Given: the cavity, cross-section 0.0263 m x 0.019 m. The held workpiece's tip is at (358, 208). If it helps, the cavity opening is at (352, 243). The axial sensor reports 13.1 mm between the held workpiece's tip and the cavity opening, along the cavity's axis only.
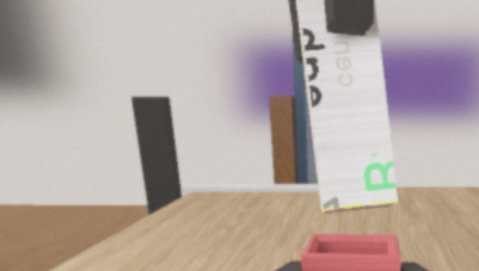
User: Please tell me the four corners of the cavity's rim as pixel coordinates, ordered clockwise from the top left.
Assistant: (320, 236), (388, 237), (389, 252), (313, 251)

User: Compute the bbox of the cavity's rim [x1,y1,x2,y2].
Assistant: [313, 236, 389, 252]

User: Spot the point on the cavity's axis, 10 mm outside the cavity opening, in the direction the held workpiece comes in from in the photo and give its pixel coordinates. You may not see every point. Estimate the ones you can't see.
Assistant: (352, 217)

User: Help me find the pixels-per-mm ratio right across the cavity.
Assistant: 2.7

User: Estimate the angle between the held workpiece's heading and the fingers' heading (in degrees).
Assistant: 3.1°

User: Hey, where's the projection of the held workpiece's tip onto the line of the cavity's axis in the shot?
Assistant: (352, 208)

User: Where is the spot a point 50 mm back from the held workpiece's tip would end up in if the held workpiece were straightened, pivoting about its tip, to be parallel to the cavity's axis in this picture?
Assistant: (358, 57)

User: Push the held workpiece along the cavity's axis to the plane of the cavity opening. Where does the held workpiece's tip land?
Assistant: (358, 243)

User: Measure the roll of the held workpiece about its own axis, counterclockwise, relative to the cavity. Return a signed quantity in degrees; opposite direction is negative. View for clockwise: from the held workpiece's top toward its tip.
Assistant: +9.8

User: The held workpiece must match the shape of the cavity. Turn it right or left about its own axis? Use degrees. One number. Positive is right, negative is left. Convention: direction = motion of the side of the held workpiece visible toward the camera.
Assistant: -9.8

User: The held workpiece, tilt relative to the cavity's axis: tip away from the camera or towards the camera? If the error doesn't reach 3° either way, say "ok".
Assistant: Towards

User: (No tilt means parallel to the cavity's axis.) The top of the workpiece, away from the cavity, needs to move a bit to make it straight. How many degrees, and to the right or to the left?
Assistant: 6.7° to the right

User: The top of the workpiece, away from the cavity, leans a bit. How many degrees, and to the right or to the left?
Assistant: 6.7° to the left

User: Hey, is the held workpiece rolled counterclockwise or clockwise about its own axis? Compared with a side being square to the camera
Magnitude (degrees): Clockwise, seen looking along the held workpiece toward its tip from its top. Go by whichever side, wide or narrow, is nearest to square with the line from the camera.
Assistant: Counterclockwise, 7.1°

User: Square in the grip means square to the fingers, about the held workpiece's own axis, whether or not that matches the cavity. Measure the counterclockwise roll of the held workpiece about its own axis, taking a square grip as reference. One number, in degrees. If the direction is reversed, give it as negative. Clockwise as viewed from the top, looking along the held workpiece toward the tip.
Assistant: -18.7

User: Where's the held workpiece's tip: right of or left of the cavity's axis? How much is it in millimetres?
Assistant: Right, 1.9 mm

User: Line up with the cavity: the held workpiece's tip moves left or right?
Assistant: Left
